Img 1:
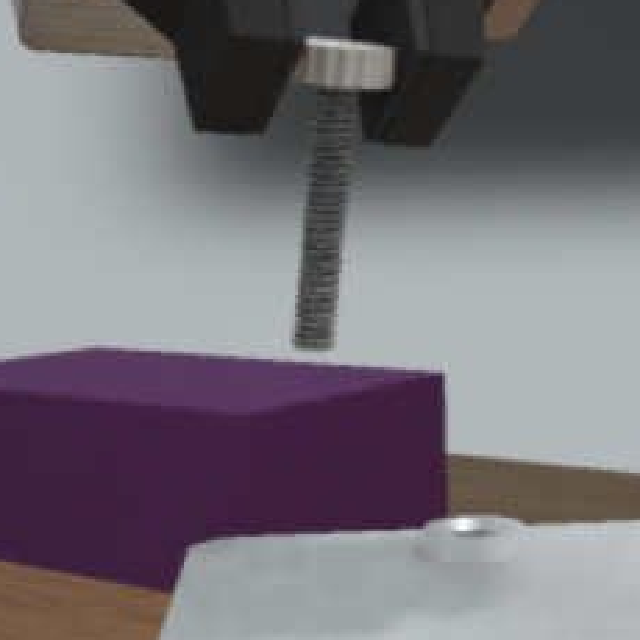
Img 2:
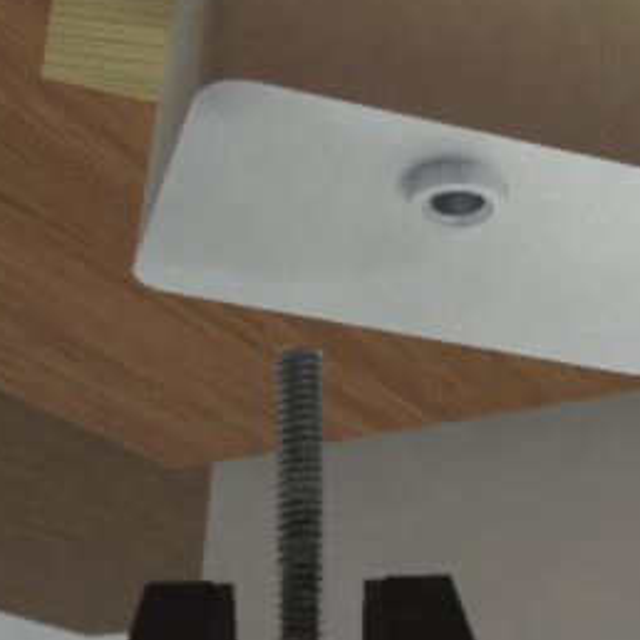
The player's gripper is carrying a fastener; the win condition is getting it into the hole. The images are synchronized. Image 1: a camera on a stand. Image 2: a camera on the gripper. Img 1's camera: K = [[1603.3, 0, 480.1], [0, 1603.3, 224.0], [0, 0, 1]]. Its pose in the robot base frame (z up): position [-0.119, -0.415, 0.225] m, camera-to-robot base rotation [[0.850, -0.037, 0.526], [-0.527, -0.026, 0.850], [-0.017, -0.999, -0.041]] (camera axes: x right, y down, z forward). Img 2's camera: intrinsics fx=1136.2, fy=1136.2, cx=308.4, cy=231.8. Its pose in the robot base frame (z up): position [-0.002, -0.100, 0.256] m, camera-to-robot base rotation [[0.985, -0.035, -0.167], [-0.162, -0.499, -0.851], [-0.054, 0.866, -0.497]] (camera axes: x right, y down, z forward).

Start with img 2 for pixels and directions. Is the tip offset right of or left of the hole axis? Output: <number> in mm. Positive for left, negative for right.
+20
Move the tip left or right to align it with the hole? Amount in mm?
20 mm right
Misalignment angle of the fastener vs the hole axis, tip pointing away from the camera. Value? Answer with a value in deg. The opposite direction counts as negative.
-10.0
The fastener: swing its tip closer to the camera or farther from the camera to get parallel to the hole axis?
farther
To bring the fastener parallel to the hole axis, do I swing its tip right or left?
right
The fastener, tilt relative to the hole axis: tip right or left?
left
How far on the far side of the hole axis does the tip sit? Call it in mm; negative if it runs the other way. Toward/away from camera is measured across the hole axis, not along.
-7
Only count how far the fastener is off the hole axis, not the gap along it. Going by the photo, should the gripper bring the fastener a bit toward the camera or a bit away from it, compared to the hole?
A bit away from the camera, 7 mm.
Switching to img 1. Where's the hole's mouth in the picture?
(474, 527)
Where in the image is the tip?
(313, 347)
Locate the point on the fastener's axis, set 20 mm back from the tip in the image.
(326, 199)
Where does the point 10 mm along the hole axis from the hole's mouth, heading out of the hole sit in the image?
(473, 452)
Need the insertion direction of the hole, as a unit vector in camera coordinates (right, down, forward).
[0.02, 1.00, 0.04]
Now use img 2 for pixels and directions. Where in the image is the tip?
(299, 350)
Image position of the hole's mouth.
(457, 210)
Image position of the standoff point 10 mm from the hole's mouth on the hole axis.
(457, 275)
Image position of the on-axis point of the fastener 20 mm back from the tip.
(299, 520)
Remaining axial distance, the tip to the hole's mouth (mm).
25 mm
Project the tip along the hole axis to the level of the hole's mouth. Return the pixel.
(309, 178)
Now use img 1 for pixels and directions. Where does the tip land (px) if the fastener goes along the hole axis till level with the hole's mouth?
(317, 532)
